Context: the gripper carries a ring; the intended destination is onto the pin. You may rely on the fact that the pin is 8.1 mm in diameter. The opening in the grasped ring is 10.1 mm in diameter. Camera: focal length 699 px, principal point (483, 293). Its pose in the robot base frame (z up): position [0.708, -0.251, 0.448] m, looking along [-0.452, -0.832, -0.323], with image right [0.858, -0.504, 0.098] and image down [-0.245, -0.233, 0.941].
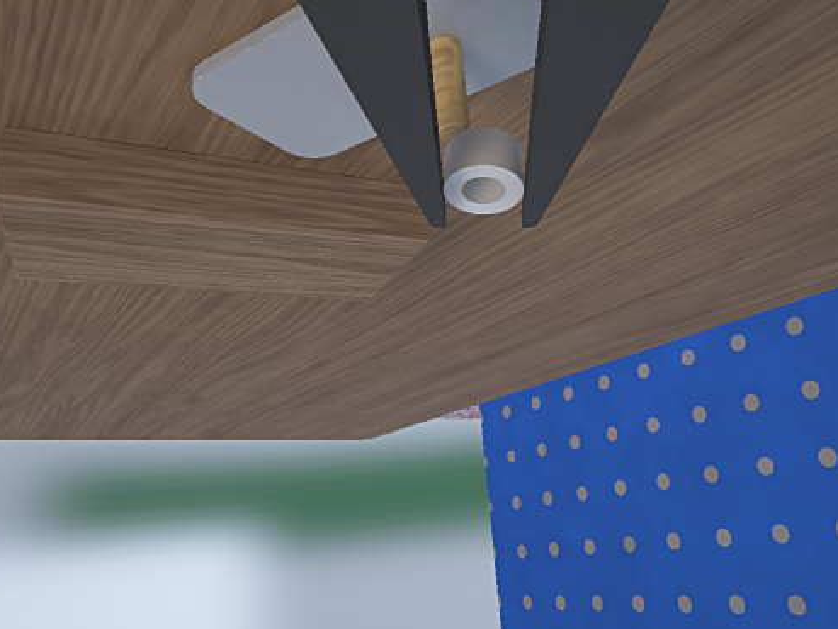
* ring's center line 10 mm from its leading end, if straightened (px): (488, 191)

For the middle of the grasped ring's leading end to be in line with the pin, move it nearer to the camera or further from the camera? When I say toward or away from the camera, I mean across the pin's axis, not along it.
nearer

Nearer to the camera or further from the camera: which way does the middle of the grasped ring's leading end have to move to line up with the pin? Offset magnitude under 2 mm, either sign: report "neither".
nearer
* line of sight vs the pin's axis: 58.1°

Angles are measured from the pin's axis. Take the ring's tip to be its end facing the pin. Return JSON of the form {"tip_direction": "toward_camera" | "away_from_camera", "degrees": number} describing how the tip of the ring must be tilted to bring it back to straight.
{"tip_direction": "toward_camera", "degrees": 10.4}

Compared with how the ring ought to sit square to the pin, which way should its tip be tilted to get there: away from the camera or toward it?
Toward it
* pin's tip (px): (453, 133)
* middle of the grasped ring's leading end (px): (483, 153)
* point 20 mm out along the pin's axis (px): (461, 212)
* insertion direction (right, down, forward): [-0.10, -0.94, 0.32]
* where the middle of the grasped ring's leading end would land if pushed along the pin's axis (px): (482, 140)

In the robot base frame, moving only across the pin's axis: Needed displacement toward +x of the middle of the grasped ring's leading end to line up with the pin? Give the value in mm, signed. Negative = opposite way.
-3.7
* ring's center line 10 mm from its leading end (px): (483, 187)
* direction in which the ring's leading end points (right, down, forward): [0.00, -0.87, 0.49]

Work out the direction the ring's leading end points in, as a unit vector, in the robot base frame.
[0.00, -0.20, -0.98]

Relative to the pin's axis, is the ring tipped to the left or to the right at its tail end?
left

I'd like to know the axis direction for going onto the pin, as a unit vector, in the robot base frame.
[0.00, 0.00, -1.00]

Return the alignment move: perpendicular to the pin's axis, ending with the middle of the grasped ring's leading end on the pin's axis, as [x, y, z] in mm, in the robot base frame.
[-3.7, 6.8, 0.0]
